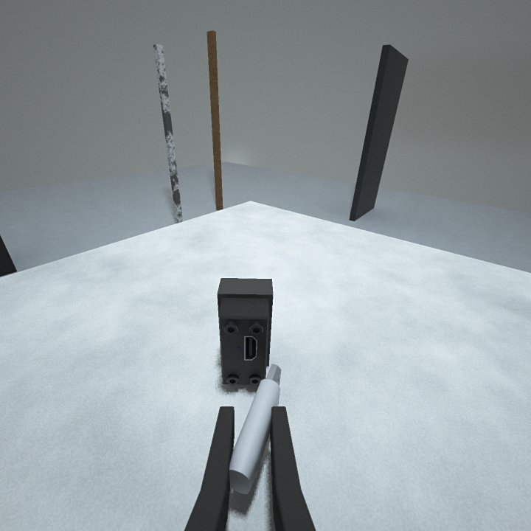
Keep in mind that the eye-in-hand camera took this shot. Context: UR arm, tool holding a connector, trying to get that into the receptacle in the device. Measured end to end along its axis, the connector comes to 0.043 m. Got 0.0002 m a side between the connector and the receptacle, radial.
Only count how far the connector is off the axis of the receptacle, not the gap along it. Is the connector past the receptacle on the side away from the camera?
Yes

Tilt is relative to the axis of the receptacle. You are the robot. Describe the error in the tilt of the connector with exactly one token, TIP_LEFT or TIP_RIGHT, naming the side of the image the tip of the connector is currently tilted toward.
TIP_RIGHT

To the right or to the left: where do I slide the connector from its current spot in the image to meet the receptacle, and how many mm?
To the left, 11.5 mm

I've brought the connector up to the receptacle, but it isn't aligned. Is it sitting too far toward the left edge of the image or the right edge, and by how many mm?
The right edge, 11.5 mm

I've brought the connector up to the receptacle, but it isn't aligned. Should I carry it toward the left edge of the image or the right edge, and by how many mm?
The left edge, 11.5 mm
